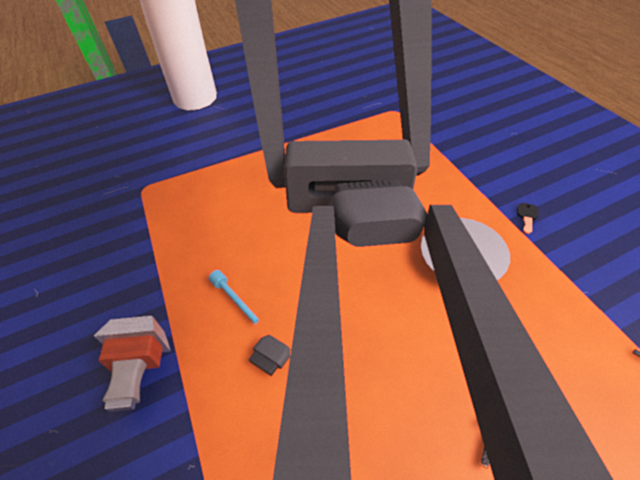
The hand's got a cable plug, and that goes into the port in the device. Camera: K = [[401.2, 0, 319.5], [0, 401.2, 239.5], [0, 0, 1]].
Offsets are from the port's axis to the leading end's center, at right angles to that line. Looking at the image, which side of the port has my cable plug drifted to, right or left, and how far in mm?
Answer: Right, 9.8 mm

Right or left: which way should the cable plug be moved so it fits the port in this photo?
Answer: left

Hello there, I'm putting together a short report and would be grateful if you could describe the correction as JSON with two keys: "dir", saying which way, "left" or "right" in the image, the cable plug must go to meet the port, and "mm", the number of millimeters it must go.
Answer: {"dir": "left", "mm": 9.8}

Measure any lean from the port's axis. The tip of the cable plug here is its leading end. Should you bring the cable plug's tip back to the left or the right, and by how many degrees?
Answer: The right, 7°

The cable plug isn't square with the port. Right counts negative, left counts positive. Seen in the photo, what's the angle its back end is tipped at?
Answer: -7°

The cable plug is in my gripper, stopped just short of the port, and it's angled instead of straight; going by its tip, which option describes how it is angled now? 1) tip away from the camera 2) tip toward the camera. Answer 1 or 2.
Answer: 1

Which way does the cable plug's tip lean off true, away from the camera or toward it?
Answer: Away
